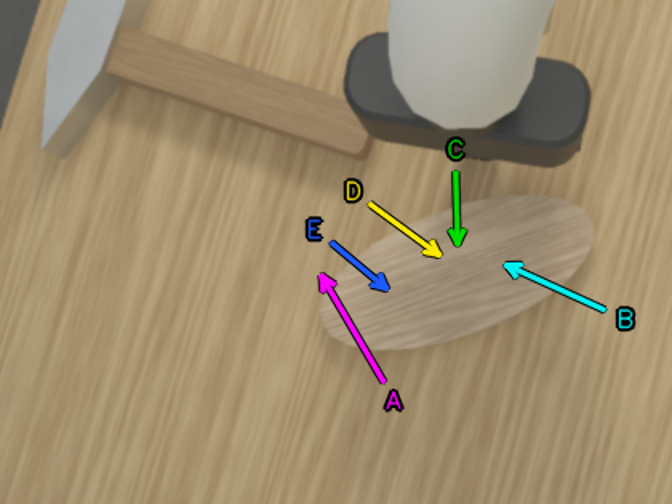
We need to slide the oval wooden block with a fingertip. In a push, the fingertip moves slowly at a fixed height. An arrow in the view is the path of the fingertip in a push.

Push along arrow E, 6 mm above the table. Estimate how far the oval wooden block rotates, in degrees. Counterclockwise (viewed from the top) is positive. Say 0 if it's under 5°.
17
